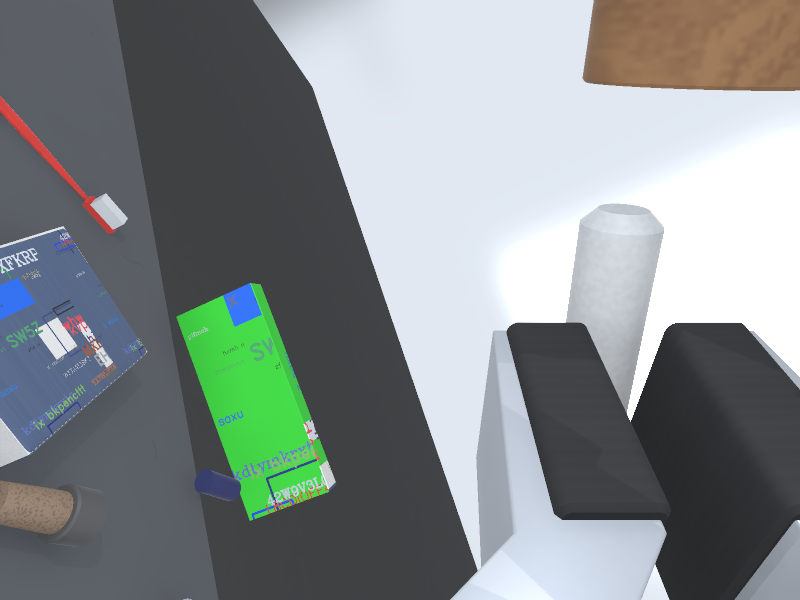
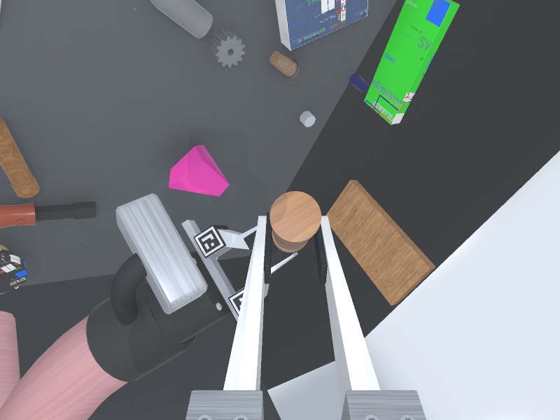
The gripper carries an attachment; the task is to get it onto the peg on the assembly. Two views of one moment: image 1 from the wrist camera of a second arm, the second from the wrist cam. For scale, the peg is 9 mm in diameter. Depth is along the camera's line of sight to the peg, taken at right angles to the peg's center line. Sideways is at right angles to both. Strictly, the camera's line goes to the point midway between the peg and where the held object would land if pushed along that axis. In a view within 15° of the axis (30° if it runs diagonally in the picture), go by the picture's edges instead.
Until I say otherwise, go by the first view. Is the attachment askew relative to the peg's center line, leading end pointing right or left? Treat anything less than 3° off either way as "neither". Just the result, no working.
neither
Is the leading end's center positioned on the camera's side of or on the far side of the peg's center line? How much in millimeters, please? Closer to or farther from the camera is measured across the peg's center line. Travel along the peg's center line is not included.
1.2 mm to the camera's side
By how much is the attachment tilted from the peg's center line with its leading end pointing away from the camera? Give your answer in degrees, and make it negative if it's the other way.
1
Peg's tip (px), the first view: [623, 209]
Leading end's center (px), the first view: [692, 84]
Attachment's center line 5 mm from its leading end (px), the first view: [706, 26]
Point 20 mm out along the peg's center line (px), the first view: [658, 7]
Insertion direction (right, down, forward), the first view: [0.00, 0.92, 0.40]
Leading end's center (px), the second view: [290, 235]
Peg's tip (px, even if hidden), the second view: [290, 230]
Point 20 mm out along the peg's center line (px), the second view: [291, 226]
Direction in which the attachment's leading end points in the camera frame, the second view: [0.00, 0.15, 0.99]
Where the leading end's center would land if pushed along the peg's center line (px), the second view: [289, 237]
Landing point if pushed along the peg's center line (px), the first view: [666, 215]
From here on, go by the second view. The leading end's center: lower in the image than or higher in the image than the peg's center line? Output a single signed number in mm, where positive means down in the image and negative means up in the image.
4.4
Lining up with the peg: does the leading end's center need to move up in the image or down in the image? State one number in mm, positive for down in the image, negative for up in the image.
-4.4
